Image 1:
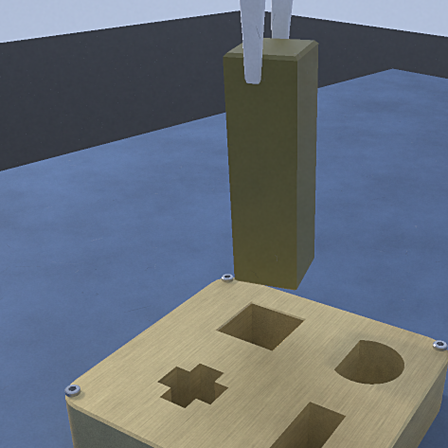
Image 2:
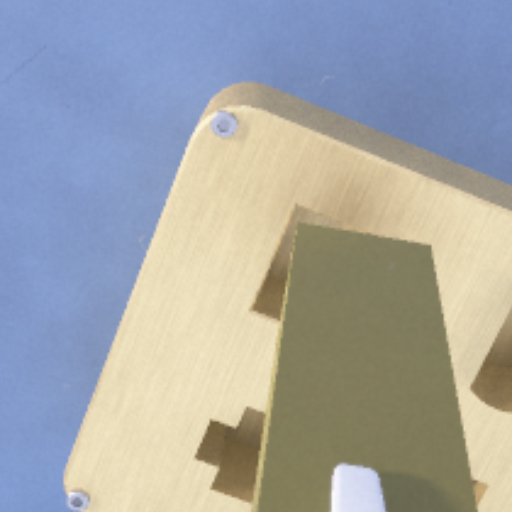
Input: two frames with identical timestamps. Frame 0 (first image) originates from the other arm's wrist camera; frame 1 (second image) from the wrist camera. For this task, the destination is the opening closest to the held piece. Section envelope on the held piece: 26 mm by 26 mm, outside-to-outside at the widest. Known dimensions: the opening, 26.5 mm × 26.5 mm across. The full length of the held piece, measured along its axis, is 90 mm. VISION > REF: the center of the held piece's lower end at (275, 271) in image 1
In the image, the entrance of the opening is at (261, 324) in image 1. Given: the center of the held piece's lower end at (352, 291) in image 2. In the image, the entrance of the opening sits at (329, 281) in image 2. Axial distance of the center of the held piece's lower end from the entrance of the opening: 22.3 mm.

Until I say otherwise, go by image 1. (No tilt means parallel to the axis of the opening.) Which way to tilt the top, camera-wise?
Away from the camera.
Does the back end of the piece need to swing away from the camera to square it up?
Yes
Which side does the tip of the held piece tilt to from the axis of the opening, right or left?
right
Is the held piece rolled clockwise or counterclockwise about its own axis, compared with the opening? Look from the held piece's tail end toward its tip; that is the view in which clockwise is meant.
counterclockwise
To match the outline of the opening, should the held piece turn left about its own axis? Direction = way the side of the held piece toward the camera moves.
yes
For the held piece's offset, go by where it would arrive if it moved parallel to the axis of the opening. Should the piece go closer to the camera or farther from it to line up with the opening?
Closer
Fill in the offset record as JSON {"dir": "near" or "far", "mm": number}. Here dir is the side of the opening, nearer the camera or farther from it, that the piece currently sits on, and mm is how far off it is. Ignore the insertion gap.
{"dir": "far", "mm": 6}
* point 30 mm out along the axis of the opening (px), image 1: (262, 261)
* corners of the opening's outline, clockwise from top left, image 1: (217, 329), (251, 302), (304, 319), (272, 349)
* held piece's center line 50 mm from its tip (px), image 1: (273, 156)
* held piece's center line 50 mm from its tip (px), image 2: (351, 434)
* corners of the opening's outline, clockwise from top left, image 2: (295, 206), (408, 251), (360, 352), (251, 311)
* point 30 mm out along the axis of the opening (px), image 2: (329, 341)
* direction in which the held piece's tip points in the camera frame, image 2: [0.04, -0.38, 0.92]
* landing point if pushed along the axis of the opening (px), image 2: (349, 251)
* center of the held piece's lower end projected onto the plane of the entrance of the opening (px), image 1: (274, 316)
